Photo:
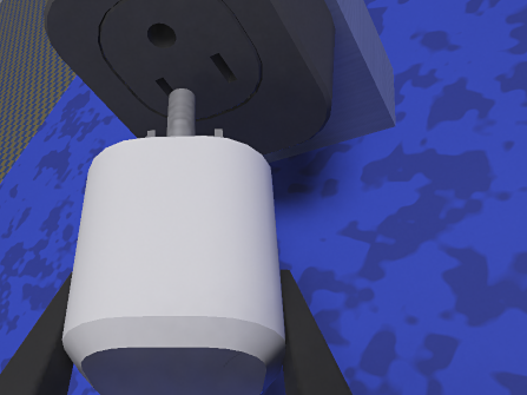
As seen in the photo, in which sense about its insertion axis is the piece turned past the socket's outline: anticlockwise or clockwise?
clockwise
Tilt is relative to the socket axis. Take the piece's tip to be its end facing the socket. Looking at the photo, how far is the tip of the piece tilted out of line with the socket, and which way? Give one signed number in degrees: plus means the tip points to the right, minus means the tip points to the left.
-9°
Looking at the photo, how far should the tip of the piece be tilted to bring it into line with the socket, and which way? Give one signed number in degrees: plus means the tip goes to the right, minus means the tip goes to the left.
9°
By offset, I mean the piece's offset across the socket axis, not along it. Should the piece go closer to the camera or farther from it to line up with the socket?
Closer
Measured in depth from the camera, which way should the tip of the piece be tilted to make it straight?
Toward the camera
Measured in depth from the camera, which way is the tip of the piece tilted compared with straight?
Away from the camera
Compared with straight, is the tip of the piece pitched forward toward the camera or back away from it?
The tip is pitched back away from the camera.
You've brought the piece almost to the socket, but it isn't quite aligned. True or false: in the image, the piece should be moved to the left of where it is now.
True
